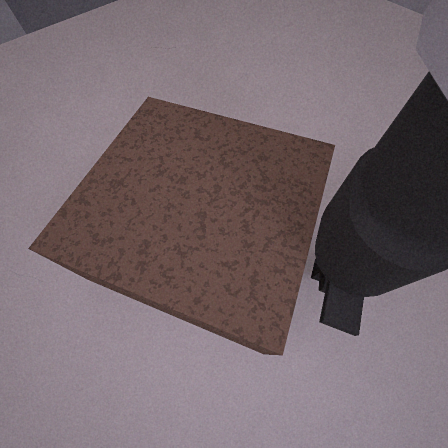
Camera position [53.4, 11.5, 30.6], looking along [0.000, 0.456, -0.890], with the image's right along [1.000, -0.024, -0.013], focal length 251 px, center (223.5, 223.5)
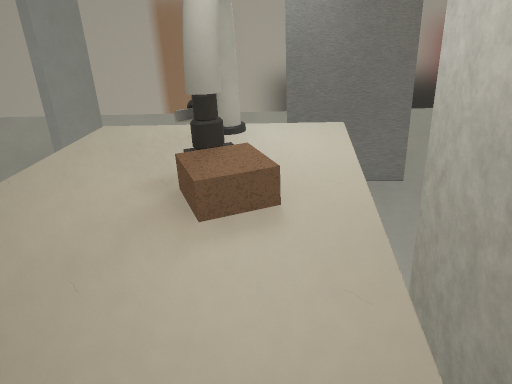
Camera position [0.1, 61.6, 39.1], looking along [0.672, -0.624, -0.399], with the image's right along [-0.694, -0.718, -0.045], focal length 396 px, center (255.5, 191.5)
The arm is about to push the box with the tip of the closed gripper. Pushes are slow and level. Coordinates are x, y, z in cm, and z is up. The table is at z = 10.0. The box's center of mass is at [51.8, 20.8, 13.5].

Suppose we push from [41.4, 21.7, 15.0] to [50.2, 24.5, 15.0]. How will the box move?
It slides, and turns clockwise by about 15° (seen from above).
